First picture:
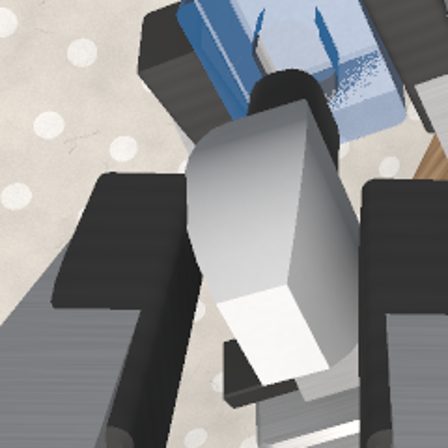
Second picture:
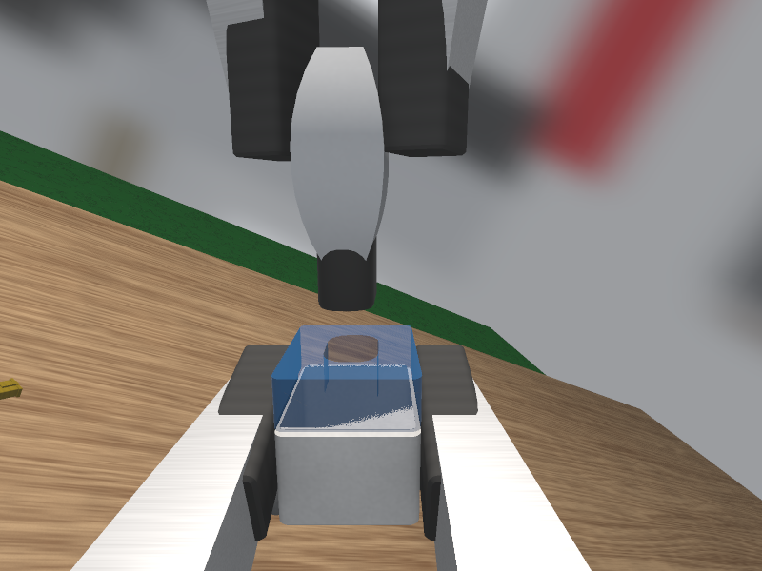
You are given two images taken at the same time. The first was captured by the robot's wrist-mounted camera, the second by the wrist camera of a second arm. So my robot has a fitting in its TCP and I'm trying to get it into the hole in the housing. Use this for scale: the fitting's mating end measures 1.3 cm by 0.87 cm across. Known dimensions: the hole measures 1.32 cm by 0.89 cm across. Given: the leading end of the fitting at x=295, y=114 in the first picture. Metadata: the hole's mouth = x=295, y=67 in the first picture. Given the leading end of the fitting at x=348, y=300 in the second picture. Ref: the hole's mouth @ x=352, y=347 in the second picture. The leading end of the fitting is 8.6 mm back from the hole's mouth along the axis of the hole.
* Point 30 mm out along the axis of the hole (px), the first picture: x=279, y=211
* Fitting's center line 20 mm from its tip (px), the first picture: x=285, y=218
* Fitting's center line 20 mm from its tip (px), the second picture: x=346, y=173
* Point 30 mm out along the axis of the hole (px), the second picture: x=349, y=164
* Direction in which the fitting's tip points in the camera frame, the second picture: [0.00, 0.98, 0.22]
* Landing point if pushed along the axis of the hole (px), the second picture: x=349, y=351
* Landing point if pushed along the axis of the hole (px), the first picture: x=299, y=80
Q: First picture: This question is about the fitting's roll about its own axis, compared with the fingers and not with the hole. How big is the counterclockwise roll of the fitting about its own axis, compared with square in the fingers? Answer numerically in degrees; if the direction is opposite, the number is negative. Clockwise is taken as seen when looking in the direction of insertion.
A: 21
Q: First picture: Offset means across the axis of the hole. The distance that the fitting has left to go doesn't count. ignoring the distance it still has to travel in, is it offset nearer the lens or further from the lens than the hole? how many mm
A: further from the lens, 1.7 mm
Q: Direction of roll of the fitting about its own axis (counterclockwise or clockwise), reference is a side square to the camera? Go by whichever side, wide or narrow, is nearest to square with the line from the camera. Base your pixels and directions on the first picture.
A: Counterclockwise
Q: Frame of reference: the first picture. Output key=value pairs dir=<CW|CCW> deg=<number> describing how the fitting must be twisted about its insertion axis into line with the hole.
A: dir=CCW deg=3
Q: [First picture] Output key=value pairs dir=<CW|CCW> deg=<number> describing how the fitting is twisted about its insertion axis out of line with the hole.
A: dir=CW deg=3
